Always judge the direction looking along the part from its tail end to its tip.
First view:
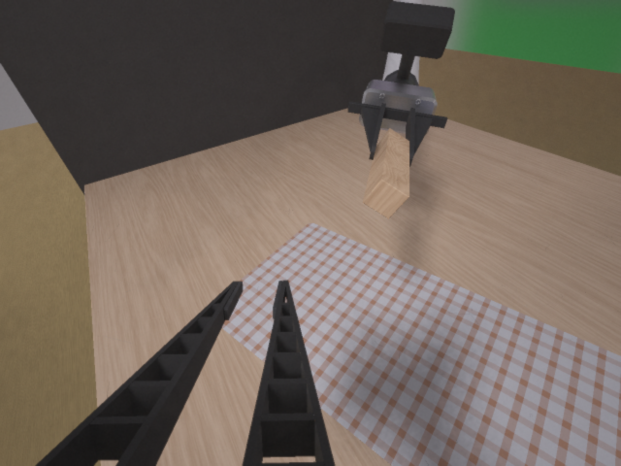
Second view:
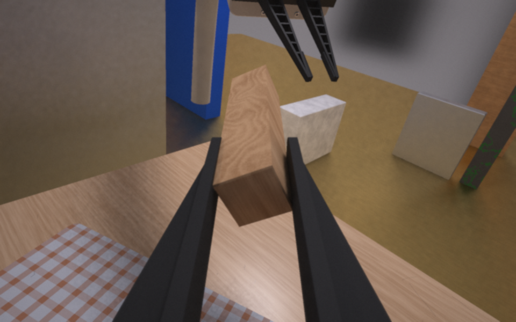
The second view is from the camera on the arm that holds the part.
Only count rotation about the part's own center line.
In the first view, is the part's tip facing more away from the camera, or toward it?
Toward
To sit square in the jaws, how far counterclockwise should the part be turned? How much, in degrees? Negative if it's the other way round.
-23
